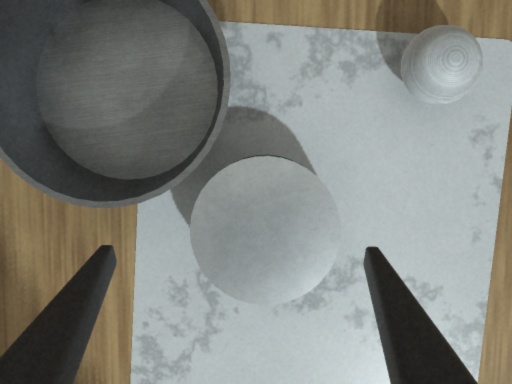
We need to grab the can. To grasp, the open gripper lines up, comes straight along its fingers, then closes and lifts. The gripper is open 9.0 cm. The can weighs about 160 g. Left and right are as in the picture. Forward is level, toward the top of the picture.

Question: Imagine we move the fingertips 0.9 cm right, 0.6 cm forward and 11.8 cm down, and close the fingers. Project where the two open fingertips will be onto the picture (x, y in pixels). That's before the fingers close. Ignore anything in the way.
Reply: (192, 199) and (339, 199)

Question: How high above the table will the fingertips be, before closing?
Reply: 1.1 cm

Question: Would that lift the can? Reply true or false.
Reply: true
